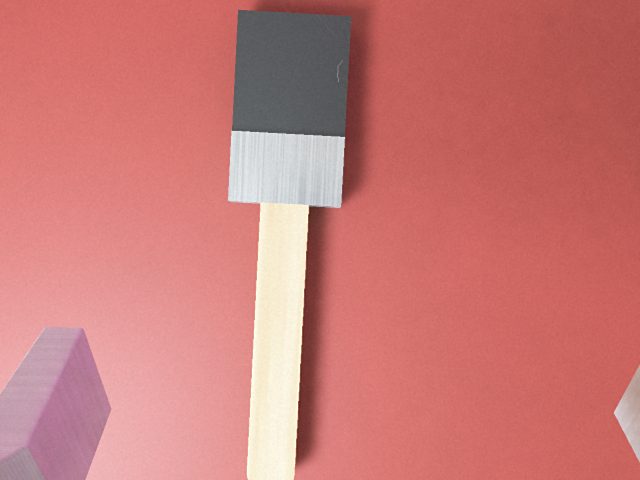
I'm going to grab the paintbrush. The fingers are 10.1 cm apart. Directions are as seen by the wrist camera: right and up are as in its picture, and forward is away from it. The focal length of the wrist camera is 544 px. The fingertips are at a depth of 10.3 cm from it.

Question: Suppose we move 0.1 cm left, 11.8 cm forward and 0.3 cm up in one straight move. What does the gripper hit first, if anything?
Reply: The table
